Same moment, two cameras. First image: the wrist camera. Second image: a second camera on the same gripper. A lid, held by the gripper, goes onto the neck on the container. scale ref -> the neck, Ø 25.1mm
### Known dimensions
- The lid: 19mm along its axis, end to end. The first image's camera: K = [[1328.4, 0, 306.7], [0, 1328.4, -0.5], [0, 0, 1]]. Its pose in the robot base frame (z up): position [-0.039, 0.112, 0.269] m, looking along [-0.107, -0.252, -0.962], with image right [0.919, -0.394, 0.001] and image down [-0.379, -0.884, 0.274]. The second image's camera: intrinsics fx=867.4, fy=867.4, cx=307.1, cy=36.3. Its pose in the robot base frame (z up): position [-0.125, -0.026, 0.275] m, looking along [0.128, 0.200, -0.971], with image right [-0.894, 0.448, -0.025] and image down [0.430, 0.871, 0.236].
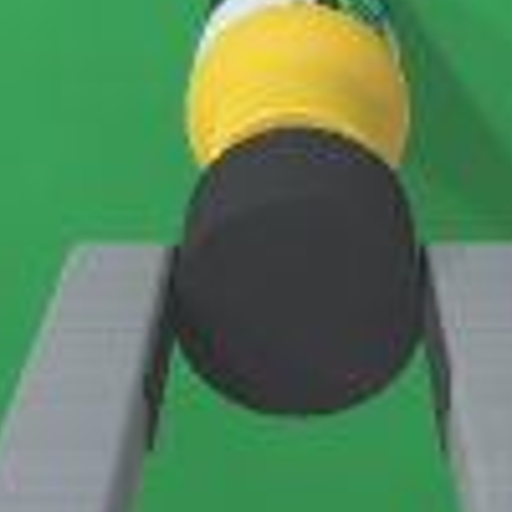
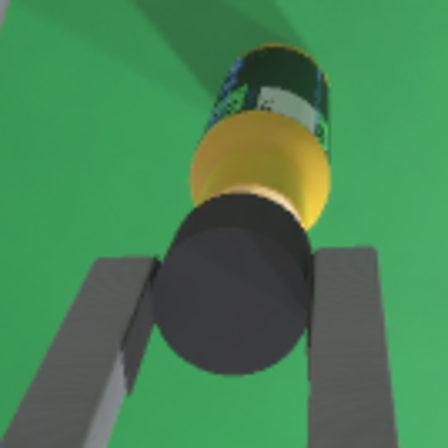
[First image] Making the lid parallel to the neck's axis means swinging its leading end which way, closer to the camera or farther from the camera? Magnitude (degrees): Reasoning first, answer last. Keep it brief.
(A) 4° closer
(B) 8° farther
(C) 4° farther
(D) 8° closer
If it were straight, the lid would be seen about 26° from end-on
It's seen about 30° from end-on
Its tail end leans 30 - 26 = 4° farther from the camera, so its leading end points closer to the camera
Answer: C

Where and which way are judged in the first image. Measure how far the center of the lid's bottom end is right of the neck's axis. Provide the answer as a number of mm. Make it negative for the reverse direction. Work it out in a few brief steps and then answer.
Leading end at (298,228), neck at (296,195)
Gap along the axis ≈ 10.3 mm
Pushed straight on, it lands at (299,195)
Its miss has a component of 3.2 px right
Scale that way ≈ 7.35 px/mm
Offset = 3.2 / 7.35 = 0.4 mm
Answer: +0.4

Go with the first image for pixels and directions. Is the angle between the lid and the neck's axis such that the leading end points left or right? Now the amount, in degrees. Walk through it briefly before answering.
Leading end at (298,228)
10 mm back along its center line: (298,270)
If it were straight, that would be at (298,264)
The difference has a component of 0.4 px right
At about 8.23 px/mm, that's 0.4 / 8.23 = 0.0 mm
Its tail end leans asin(0.0 / 10) = 0° that way
Answer: 0°

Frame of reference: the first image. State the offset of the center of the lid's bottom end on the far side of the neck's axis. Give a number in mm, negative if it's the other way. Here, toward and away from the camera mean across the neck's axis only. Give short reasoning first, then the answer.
The first image: leading end at (298,228), neck at (296,195)
The second image: leading end at (241,259), neck at (248,236)
Let g be the gap along the axis, d the offset away from the first image's camera, and s the offset to the right in the first image
s ≈ 0.4 mm
In the first image it looks 4.2 mm out along the axis: 0.41 g + 0.91 d = 4.2
In the second image it looks 4.8 mm out along the axis: 0.46 g - 0.86 d + 0.21 s = 4.8
Solving: g = 10.2 mm, d = 0.0 mm
Answer: 0.0
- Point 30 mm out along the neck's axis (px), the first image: (294,304)
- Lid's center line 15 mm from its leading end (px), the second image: (233,292)
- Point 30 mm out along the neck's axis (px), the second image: (233,311)
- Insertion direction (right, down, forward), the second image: [0.03, -0.24, 0.97]
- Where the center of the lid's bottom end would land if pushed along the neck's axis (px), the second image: (246,236)

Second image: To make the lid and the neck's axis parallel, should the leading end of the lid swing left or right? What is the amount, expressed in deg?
Left, 1°

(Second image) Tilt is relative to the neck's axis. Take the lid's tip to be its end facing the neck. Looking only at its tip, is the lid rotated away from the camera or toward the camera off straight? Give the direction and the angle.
Away from the camera, 4°
